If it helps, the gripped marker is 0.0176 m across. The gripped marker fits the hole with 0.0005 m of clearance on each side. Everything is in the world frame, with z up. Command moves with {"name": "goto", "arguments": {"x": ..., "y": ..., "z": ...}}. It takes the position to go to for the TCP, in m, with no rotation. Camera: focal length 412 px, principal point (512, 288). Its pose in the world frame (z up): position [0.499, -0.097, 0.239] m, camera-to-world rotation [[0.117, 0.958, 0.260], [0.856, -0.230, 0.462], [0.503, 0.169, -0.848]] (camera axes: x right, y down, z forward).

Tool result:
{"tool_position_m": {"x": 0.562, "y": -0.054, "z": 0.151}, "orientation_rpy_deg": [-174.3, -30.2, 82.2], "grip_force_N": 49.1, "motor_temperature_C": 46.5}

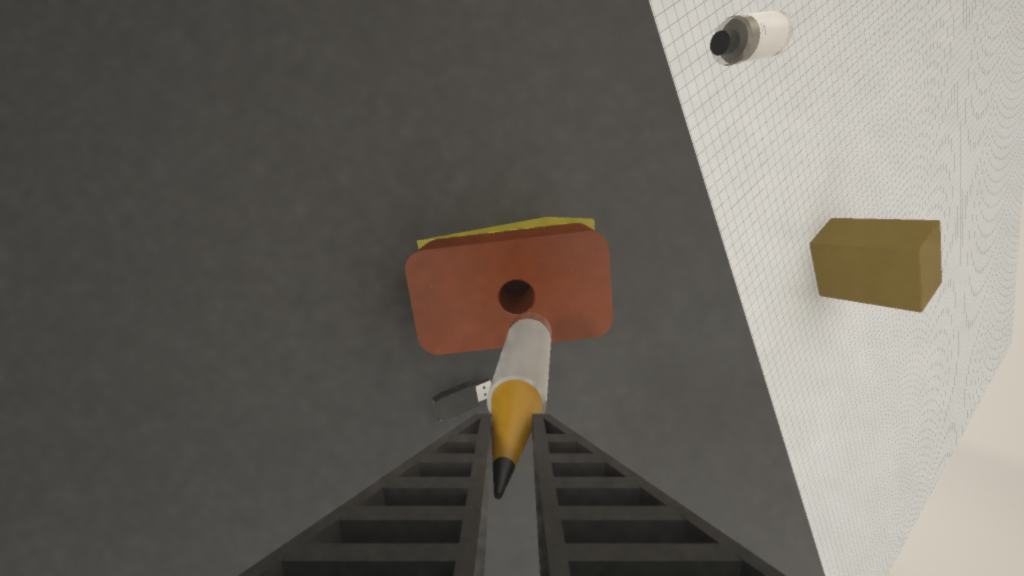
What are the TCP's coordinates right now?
{"x": 0.562, "y": -0.054, "z": 0.151}
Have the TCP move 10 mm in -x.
{"name": "goto", "arguments": {"x": 0.552, "y": -0.054, "z": 0.151}}
